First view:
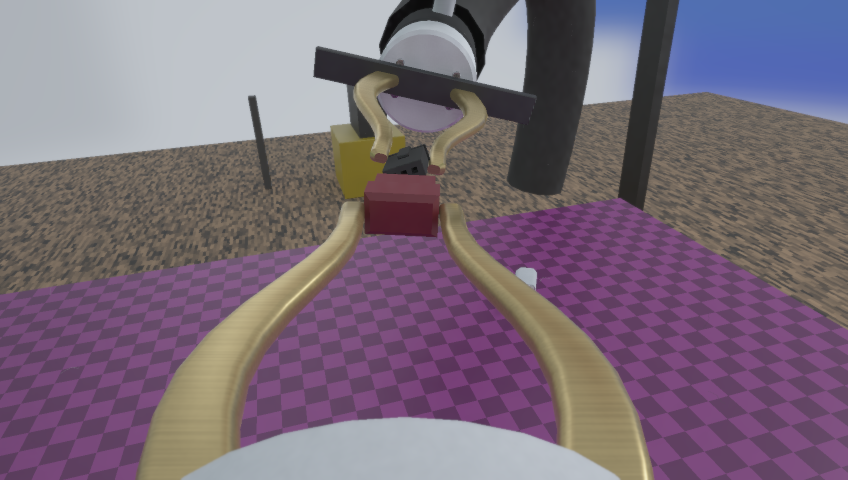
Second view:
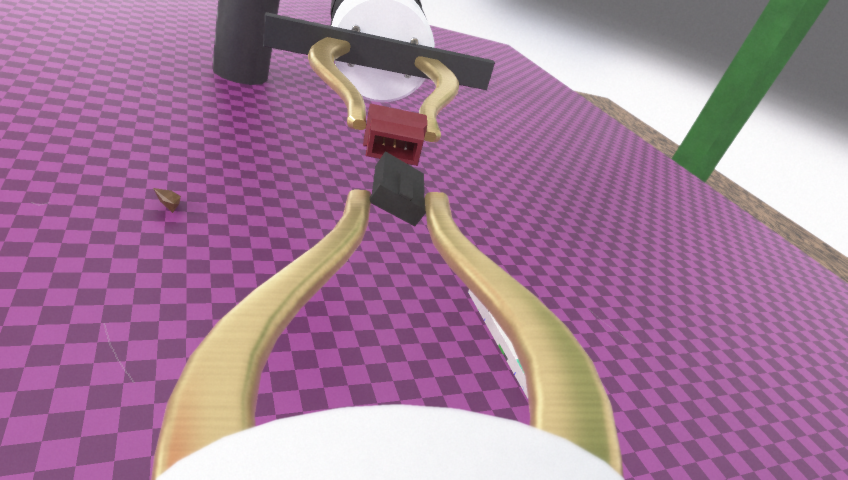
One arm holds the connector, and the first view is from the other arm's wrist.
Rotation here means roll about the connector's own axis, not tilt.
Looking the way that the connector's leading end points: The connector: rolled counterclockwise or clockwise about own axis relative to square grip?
clockwise

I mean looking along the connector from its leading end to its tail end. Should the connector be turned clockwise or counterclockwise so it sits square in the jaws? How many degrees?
31° clockwise

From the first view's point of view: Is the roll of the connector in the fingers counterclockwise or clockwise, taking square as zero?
counterclockwise

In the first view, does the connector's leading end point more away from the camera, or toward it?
toward

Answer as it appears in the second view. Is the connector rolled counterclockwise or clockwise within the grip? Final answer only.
clockwise
